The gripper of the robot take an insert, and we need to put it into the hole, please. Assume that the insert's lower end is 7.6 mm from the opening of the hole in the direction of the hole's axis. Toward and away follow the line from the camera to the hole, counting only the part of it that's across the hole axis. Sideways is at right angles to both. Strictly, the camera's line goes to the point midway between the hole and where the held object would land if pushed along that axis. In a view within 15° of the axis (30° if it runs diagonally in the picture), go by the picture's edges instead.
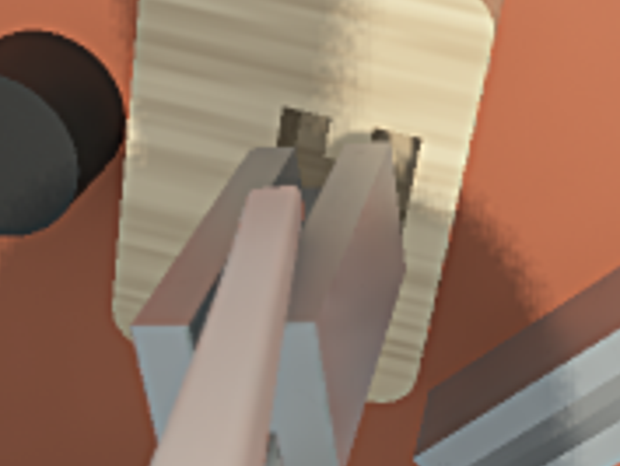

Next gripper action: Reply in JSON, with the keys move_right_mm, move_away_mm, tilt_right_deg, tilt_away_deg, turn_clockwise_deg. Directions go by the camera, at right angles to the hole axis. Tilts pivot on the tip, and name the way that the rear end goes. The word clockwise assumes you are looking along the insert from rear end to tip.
{"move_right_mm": 0.0, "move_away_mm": 0.0, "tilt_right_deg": 0, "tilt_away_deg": 0, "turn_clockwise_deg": 17}
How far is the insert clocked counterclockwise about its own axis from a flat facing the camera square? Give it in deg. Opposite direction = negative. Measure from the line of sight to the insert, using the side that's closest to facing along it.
30
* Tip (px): (330, 208)
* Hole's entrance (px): (340, 185)
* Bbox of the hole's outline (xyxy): [264, 109, 421, 258]
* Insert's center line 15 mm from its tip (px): (306, 259)
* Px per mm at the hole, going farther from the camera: 6.2
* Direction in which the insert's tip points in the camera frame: [0.13, -0.42, 0.90]
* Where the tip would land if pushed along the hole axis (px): (340, 185)
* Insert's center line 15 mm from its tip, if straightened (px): (306, 259)
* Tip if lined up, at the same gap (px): (330, 208)
